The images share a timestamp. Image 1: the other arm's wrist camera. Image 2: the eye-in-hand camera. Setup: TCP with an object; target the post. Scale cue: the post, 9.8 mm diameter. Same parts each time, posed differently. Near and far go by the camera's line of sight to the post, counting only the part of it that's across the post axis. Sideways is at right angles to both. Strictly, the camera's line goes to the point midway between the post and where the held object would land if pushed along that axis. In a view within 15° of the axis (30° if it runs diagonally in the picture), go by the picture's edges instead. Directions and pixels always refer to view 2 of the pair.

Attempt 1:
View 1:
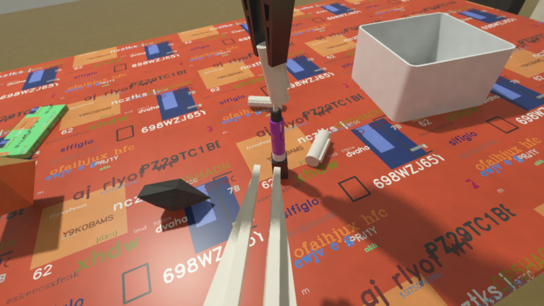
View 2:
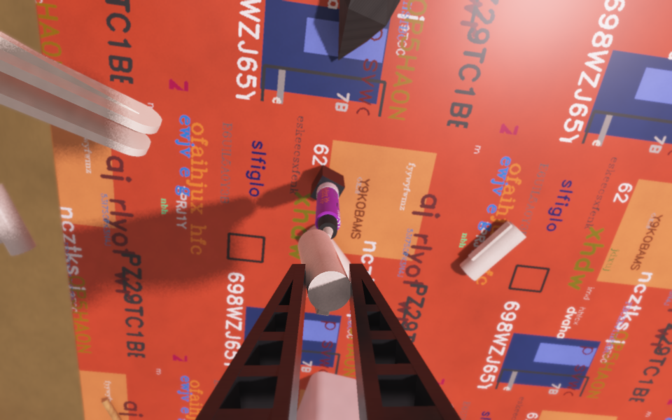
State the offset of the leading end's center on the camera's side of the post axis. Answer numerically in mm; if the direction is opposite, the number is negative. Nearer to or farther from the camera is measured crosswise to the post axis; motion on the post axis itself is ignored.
-1.5

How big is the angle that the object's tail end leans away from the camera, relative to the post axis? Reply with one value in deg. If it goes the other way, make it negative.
-6

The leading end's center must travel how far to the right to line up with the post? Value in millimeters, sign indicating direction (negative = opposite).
5.7
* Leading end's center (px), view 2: (314, 245)
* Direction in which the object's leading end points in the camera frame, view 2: [-0.16, -0.27, 0.95]

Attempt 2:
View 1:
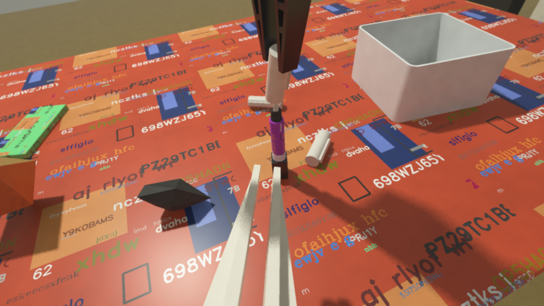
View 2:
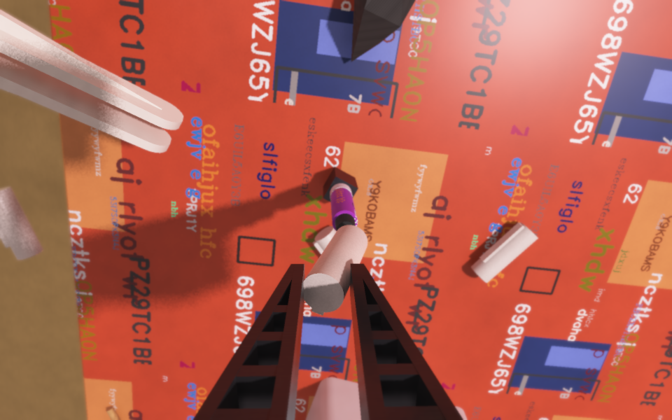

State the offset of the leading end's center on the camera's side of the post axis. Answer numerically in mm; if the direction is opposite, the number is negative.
-0.5

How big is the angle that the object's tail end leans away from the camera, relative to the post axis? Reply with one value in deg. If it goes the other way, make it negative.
-3

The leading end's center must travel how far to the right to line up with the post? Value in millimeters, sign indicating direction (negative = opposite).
-1.4
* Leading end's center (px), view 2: (350, 240)
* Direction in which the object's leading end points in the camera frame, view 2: [0.25, -0.33, 0.91]

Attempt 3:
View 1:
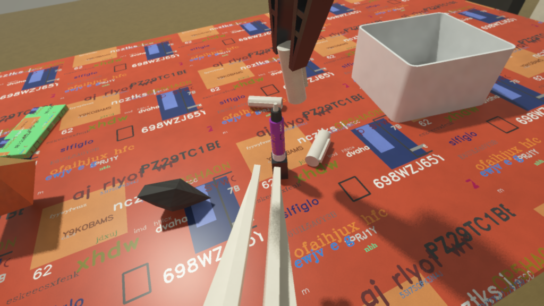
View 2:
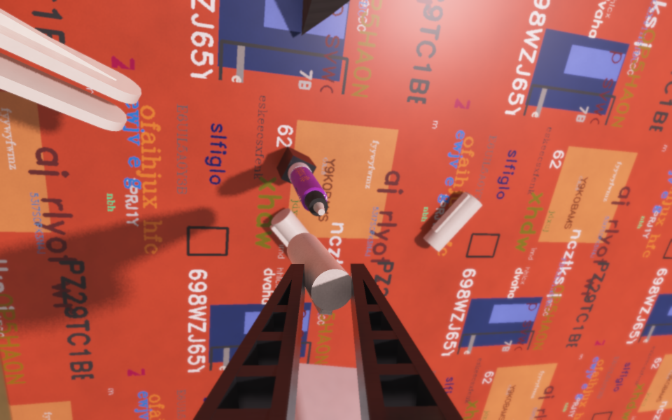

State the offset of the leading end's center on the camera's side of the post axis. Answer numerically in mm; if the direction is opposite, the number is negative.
-11.1

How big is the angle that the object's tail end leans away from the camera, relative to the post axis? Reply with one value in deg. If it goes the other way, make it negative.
-6

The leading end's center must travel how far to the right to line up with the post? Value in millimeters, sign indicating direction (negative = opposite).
13.9
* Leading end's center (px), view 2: (303, 249)
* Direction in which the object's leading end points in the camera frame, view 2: [-0.29, -0.22, 0.93]

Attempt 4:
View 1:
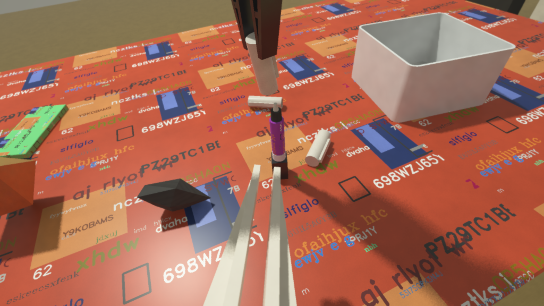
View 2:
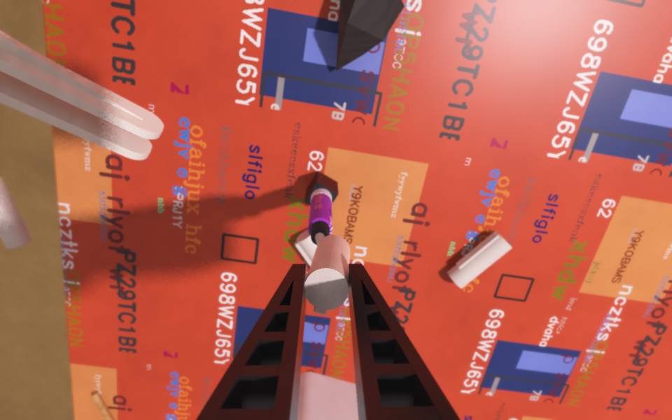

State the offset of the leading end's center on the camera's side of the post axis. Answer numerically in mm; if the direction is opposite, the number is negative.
1.5

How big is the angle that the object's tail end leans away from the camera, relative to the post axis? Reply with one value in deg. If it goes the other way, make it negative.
-10

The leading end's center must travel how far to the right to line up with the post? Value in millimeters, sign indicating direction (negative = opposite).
-6.2
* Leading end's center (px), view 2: (333, 251)
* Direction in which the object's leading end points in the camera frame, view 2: [0.04, -0.19, 0.98]
